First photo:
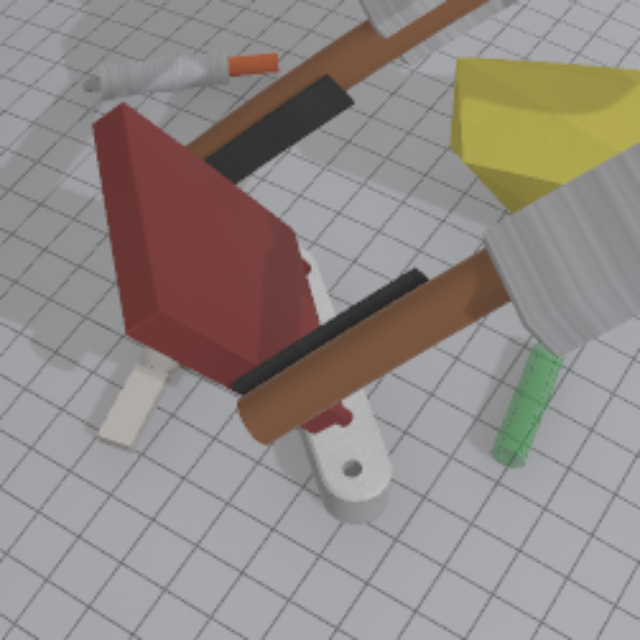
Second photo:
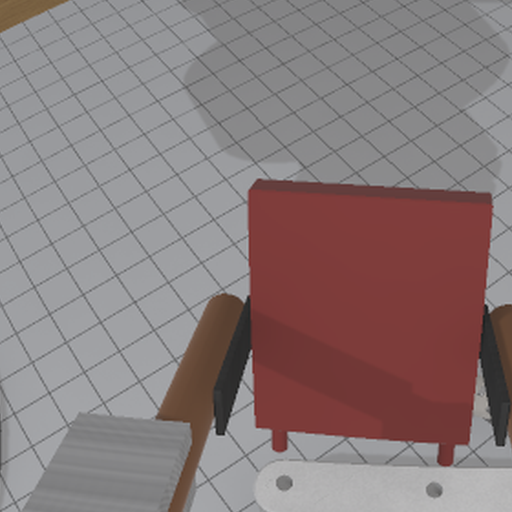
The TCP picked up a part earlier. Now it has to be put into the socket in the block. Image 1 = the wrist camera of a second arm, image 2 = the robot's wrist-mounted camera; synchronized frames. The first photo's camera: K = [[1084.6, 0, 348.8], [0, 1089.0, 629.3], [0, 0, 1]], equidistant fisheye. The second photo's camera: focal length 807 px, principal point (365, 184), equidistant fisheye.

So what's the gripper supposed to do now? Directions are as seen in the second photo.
Swing the part's top 32° closer to the camera, pivoting on its tip. Twist it 4° counterclockwise, as seen from its top. Then guide it straight in.
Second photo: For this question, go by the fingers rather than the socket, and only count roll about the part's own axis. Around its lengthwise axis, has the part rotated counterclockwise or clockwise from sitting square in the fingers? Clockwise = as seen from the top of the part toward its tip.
clockwise
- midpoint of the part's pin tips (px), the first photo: (325, 341)
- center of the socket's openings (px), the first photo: (327, 398)
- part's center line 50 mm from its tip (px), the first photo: (190, 252)
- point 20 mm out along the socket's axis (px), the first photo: (325, 352)
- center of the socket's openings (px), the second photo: (359, 487)
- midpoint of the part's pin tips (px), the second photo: (361, 457)
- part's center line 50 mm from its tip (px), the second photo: (367, 277)
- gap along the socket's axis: 24.0 mm
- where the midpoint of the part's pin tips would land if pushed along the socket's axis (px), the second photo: (360, 487)
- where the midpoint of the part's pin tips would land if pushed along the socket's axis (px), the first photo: (327, 397)
